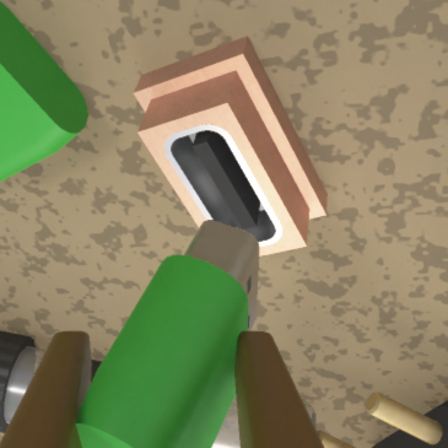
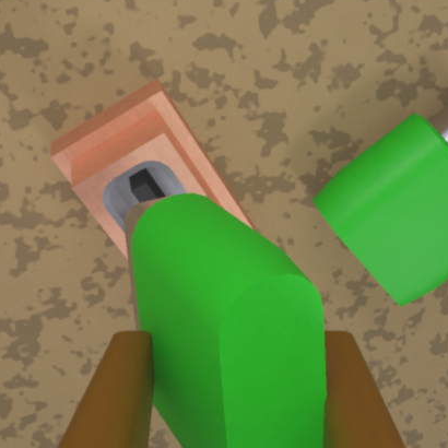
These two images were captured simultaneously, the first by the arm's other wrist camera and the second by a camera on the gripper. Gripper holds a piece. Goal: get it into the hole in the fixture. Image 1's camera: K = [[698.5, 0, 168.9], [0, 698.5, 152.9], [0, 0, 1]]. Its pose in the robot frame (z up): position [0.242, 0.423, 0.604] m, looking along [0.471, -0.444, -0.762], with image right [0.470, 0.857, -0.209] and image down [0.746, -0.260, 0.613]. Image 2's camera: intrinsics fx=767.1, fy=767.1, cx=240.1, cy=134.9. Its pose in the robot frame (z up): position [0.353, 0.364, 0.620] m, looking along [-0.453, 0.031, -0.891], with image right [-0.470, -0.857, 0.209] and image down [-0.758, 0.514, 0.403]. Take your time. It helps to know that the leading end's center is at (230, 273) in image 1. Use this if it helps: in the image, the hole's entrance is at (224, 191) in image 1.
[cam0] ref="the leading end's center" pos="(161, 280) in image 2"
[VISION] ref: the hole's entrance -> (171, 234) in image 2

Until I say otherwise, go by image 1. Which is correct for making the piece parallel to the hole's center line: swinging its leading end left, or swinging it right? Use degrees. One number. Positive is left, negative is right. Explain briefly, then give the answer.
Leading end at (230, 273)
20 mm back along its center line: (161, 407)
If it were straight, that would be at (205, 407)
The difference has a component of 42.9 px left
At about 8.9 px/mm, that's 42.9 / 8.9 = 4.8 mm
Its tail end leans asin(4.8 / 20) = 14° that way, so its leading end points right
Answer: 14
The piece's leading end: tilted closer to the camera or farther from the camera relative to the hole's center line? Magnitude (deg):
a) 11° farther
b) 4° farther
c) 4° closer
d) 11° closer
d
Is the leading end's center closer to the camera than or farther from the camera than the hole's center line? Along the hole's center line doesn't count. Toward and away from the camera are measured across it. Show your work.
Image 1: leading end at (230, 273), hole at (224, 191)
Image 2: leading end at (161, 280), hole at (171, 234)
Let g be the gap along the axis, d the offset away from image 1's camera, and s the offset to the right in image 1
s ≈ 3.1 mm
In image 1 it looks 10.4 mm out along the axis: 0.67 g + 0.74 d - 0.02 s = 10.4
In image 2 it looks 5.2 mm out along the axis: 0.53 g - 0.82 d - 0.22 s = 5.2
Solving: g = 13.7 mm, d = 1.7 mm
Answer: farther
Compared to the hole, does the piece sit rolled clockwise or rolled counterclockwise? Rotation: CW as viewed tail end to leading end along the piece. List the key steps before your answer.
Across its leading end, its midline runs from (204, 263) to (258, 283)
Matched to the hole, that would run from (207, 271) to (255, 274)
So it's rolled about 28° clockwise
Answer: clockwise
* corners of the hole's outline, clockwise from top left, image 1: (164, 142), (217, 125), (281, 237), (231, 248)
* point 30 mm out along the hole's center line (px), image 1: (185, 364)
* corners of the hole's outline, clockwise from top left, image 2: (102, 192), (156, 160), (234, 272), (185, 301)
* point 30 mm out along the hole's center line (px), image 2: (208, 382)
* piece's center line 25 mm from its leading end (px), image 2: (257, 383)
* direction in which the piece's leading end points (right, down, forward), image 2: [-0.45, -0.22, 0.87]
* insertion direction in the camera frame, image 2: [-0.21, -0.40, 0.89]
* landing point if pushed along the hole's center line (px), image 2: (149, 224)
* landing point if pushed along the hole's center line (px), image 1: (244, 204)
